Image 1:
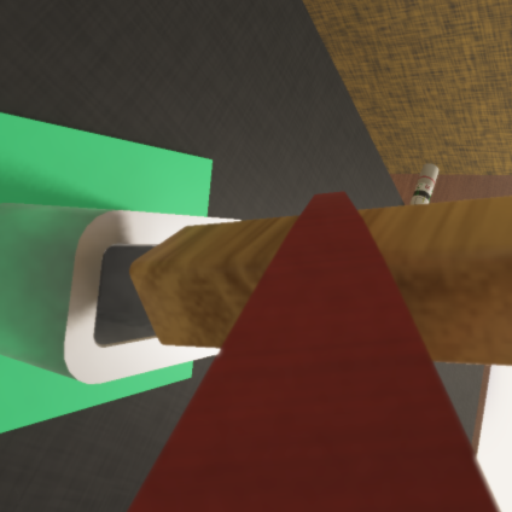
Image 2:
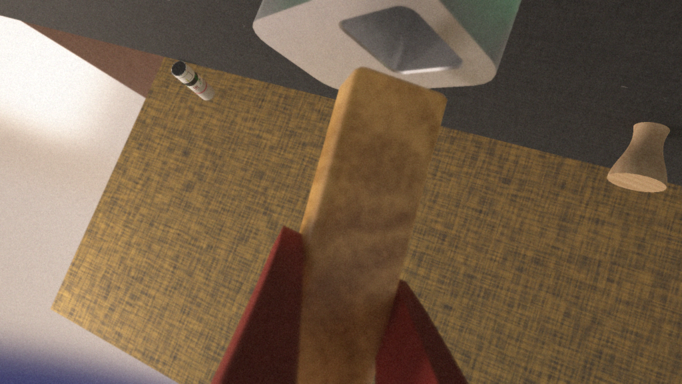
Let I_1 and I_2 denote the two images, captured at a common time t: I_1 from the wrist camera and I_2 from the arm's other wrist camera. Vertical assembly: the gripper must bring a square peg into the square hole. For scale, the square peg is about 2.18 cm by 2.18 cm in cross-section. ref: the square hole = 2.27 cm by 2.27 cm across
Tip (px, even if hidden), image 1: [175, 283]
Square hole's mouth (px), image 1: [140, 292]
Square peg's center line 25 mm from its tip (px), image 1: [259, 281]
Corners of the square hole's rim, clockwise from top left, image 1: [105, 245], [180, 246], [171, 333], [93, 347]
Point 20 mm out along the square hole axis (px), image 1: [201, 303]
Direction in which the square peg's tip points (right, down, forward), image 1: [-0.88, 0.11, 0.47]
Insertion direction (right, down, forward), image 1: [-0.87, -0.02, 0.49]
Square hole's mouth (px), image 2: [400, 44]
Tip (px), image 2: [390, 90]
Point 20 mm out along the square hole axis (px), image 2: [370, 122]
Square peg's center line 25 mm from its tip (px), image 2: [362, 192]
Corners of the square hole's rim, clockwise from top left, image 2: [335, 23], [407, 4], [466, 66], [394, 73]
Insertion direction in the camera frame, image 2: [0.35, -0.93, 0.12]
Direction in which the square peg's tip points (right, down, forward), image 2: [0.26, -0.96, 0.04]
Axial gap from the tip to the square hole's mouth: 10 mm
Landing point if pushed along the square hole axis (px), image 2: [404, 53]
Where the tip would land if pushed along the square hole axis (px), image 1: [146, 278]
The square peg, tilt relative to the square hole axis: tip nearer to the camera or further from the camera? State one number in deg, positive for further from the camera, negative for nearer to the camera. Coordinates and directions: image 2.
-5
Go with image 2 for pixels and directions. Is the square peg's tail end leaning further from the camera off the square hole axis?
Yes
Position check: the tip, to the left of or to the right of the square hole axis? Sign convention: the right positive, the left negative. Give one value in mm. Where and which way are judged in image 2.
2
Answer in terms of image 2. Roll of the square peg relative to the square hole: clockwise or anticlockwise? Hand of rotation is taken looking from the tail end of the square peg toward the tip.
Anticlockwise
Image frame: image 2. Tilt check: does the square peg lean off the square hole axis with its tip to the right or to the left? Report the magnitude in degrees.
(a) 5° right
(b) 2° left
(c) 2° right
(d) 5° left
d
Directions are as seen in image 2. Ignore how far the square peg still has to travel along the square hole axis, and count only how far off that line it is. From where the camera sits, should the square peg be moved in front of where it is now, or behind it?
in front
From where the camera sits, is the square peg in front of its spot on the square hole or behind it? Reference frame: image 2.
behind
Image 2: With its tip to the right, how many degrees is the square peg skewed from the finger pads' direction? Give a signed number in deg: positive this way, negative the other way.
-10
